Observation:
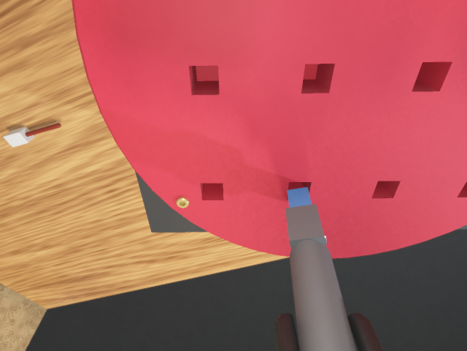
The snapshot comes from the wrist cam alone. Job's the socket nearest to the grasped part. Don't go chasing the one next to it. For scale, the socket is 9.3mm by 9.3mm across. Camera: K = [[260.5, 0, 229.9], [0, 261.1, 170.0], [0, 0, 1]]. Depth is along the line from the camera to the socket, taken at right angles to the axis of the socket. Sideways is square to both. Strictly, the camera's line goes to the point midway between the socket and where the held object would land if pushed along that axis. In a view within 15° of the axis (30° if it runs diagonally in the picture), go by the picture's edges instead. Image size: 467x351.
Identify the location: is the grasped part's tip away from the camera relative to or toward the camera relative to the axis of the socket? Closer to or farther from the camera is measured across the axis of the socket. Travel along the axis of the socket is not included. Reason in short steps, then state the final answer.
Tip at [298, 195], socket at [298, 190]
Gap along the axis ≈ 1.1 mm
Pushed straight in, it lands at [297, 194]
Its miss has a component of 2.8 px away from the camera
Scale that way ≈ 1.8 px/mm
Offset = 2.8 / 1.8 = 1.6 mm
Final answer: away
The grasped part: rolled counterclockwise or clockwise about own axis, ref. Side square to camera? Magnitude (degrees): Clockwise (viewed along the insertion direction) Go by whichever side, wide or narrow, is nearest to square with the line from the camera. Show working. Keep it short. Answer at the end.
Across its tip, its midline runs from [289, 197] to [308, 194]
Square to the camera, that would run from [289, 197] to [308, 194]
So it's rolled about 0°
Final answer: 0 degrees
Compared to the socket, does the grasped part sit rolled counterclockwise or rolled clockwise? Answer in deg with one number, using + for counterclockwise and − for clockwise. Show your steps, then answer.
Across its tip, its midline runs from [289, 197] to [308, 194]
Matched to the socket, that would run from [288, 195] to [308, 196]
So it's rolled about 15° counterclockwise
Final answer: 15
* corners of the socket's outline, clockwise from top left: [288, 182], [311, 181], [308, 199], [286, 199]
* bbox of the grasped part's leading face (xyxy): [287, 187, 309, 204]
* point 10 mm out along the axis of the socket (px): [304, 207]
